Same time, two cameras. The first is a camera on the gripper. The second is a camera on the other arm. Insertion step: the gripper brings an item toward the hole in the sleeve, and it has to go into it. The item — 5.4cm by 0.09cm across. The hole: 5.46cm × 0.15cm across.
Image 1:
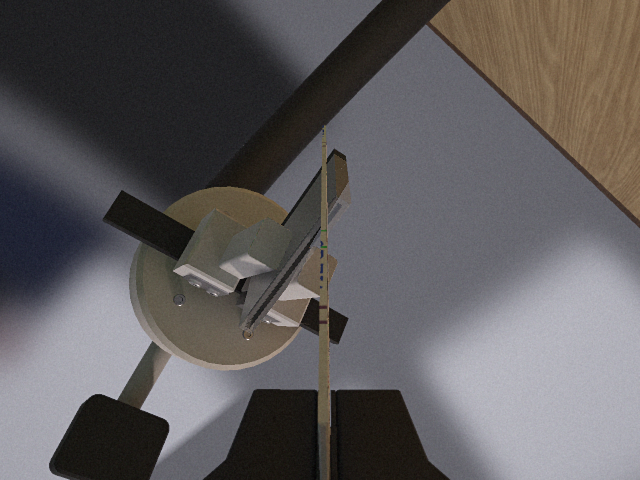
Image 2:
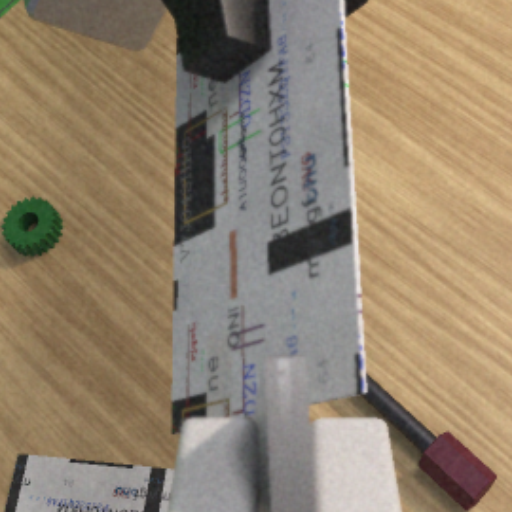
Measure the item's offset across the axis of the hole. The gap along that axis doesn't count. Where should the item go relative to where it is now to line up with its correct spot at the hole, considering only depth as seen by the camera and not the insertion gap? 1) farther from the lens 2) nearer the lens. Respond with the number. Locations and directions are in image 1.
1
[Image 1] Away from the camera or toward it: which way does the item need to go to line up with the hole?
away
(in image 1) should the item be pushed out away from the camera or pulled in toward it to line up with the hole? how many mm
pushed out away from the camera, 19.7 mm
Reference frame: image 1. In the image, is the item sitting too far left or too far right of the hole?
Right
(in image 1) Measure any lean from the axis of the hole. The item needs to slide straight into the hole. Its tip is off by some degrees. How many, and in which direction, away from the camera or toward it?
2 degrees, toward the camera.
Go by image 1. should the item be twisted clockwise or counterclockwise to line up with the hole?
clockwise
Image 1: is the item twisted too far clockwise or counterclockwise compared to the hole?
counterclockwise
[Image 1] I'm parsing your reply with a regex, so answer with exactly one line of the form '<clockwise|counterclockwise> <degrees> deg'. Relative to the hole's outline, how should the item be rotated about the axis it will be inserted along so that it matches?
clockwise 35 deg
